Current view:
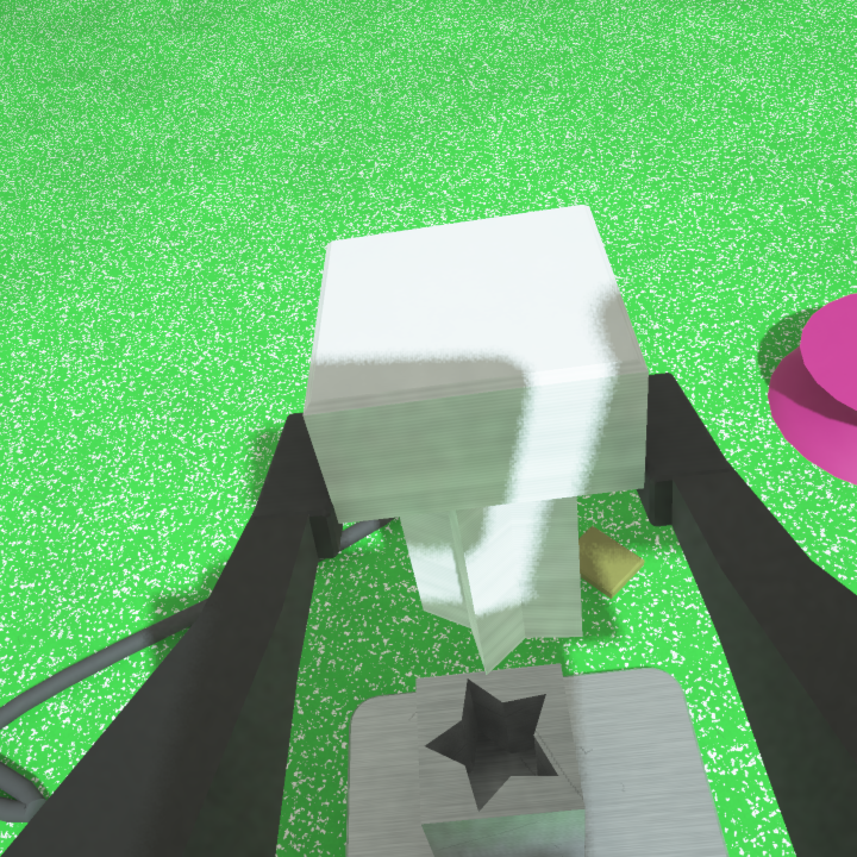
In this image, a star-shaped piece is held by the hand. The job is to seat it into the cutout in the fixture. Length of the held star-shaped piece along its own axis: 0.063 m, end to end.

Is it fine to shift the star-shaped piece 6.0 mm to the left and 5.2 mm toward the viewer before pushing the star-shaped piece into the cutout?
Not yet. Swing the star-shaped piece's back end 4.7 degrees toward the viewer, pivoting on its leading end. Then make that move, and slide it straight in.
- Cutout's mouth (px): (494, 739)
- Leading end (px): (506, 601)
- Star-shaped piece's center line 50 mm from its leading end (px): (474, 375)
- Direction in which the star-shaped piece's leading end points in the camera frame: [0.15, 0.74, 0.66]
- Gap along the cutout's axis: 43.3 mm
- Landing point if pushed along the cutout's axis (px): (519, 711)
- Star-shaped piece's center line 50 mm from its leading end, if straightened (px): (481, 395)
